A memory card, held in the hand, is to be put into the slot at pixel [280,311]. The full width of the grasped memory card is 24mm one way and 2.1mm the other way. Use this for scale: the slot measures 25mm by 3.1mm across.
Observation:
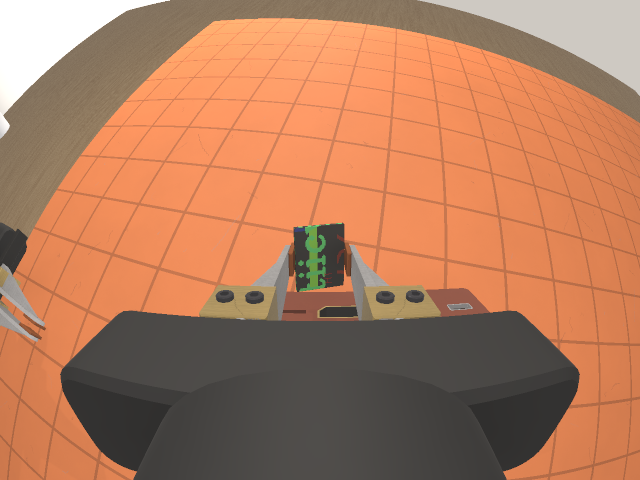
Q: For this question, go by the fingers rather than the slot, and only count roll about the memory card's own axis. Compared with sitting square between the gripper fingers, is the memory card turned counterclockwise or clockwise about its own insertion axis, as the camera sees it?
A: Counterclockwise
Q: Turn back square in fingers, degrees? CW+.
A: +17°
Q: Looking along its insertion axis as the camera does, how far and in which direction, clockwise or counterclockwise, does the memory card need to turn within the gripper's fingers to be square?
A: It needs to turn 17° clockwise in the fingers.
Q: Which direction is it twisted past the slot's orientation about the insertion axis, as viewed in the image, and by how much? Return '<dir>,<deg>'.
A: counterclockwise,17
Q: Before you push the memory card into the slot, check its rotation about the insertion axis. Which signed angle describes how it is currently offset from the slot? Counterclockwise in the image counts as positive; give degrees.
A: +17°
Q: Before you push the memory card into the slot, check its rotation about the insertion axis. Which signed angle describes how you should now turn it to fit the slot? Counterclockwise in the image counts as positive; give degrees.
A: -17°
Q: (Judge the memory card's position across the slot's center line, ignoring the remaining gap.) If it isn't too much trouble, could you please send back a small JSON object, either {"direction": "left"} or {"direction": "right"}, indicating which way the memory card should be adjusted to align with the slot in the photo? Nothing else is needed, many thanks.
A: {"direction": "left"}
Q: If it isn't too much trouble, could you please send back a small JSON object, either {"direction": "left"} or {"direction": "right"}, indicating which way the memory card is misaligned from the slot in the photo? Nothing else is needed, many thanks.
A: {"direction": "right"}
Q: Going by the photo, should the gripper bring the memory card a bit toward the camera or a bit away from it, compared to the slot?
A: A bit toward the camera, 4.7 mm.
